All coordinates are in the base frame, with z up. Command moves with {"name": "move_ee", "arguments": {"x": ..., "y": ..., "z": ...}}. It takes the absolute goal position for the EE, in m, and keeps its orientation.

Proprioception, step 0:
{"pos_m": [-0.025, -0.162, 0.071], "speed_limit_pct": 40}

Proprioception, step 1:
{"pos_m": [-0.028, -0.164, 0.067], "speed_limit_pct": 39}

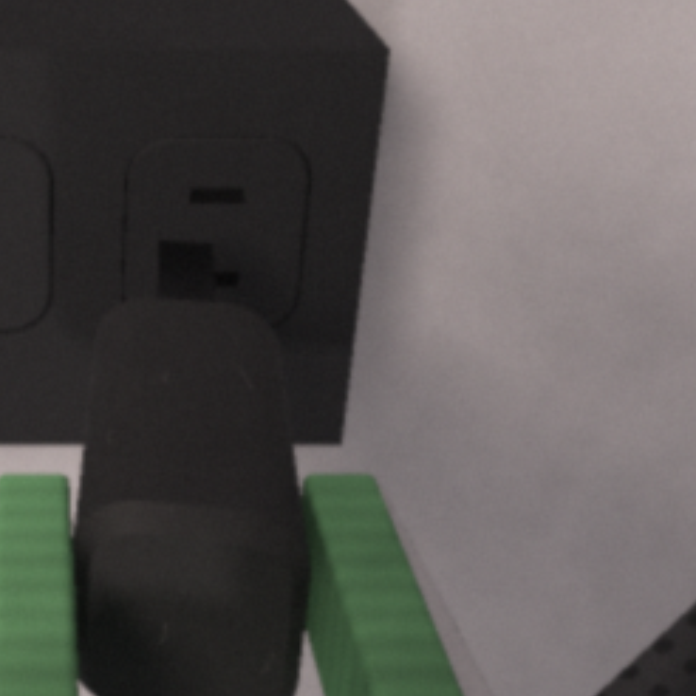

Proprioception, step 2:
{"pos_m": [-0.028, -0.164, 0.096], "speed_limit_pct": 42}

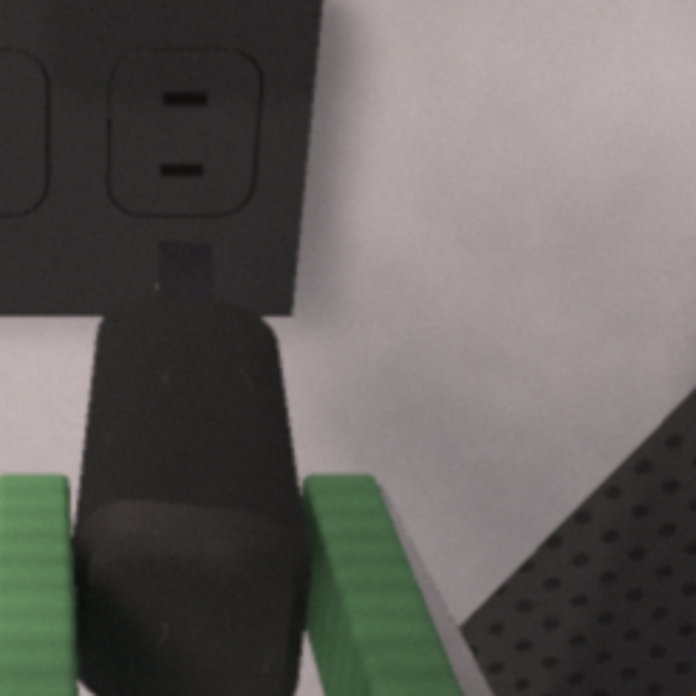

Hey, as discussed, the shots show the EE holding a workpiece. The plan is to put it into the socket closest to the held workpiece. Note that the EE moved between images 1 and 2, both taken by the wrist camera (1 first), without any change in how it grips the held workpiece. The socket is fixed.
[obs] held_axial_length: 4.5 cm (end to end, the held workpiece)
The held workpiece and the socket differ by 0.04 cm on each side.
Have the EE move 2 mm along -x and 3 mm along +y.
{"name": "move_ee", "arguments": {"x": -0.030, "y": -0.161, "z": 0.096}}
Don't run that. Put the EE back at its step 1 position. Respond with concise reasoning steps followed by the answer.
Now at [-0.028, -0.164, 0.096]
Move by [0.000, 0.000, -0.029]
x: -0.028 + 0.000 = -0.028
y: -0.164 + 0.000 = -0.164
z: 0.096 - 0.029 = 0.067
Answer: {"name": "move_ee", "arguments": {"x": -0.028, "y": -0.164, "z": 0.067}}
